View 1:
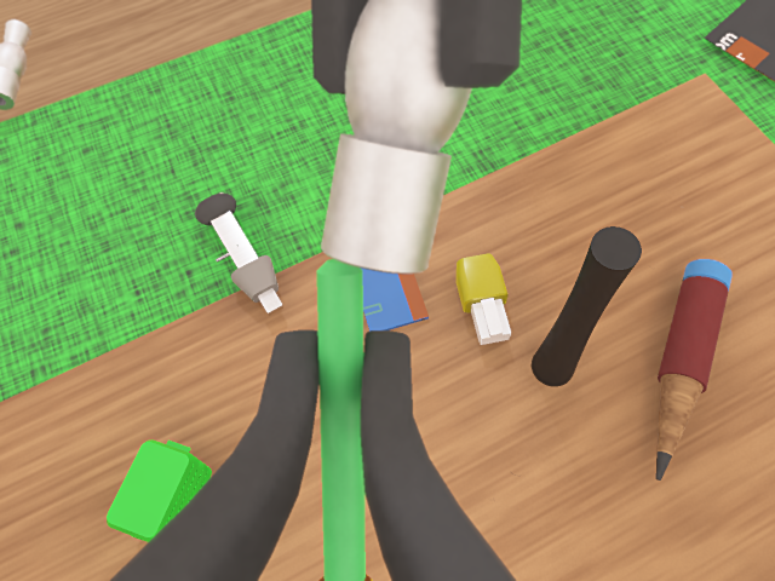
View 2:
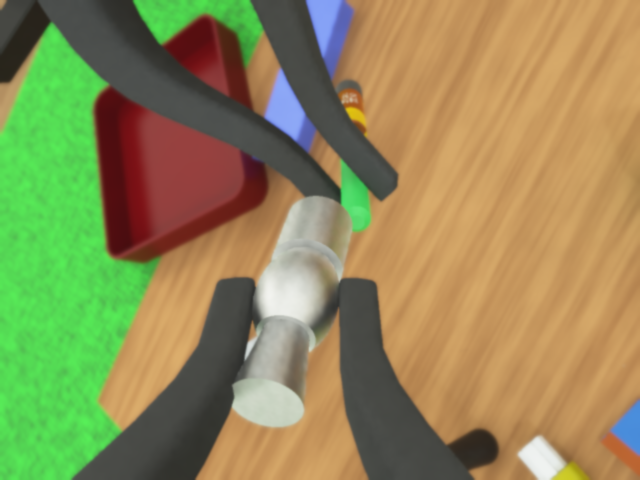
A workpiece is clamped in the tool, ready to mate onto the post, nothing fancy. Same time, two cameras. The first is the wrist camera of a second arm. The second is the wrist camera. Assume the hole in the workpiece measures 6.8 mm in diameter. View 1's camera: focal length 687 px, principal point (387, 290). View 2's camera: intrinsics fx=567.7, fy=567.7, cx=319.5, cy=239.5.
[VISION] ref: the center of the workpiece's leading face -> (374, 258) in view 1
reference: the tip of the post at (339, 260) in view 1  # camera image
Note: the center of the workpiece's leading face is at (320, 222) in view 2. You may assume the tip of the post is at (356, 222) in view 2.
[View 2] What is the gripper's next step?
Swing the workpiece's rear end 9 degrees to the right and 7 degrees toward the viewer, pivoting on its leading end. Move the workpiece 7.7 mm to the right and 0.9 mm away from the viewer. Then guide it straight on.
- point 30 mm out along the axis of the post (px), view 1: (335, 27)
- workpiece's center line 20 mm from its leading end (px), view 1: (405, 98)
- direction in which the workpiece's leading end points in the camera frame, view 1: [-0.19, 0.95, 0.25]
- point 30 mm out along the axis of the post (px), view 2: (362, 312)
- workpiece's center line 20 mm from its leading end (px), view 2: (300, 287)
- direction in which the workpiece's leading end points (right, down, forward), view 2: [0.18, -0.61, 0.77]
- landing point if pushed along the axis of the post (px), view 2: (320, 219)
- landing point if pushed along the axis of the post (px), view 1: (374, 269)
